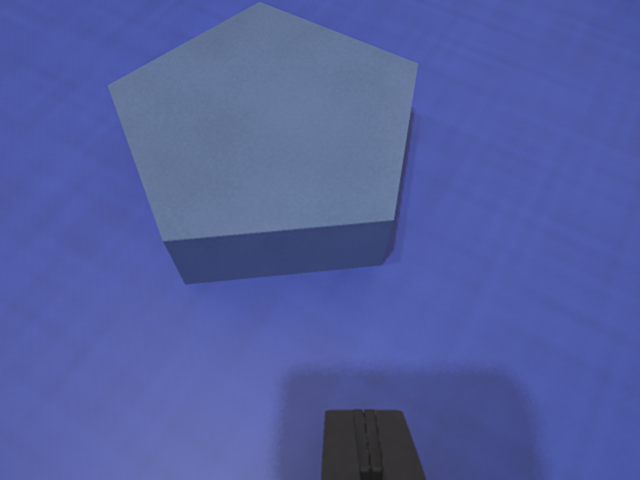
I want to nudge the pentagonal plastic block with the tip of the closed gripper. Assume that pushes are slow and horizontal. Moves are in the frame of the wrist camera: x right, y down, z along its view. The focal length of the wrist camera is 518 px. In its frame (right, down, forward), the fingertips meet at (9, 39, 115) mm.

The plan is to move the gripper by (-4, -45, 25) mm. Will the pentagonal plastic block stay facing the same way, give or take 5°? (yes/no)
no

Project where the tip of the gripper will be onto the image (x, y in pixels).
(339, 217)

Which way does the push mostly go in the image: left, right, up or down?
up

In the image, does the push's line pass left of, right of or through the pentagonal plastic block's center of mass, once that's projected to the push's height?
Right of it
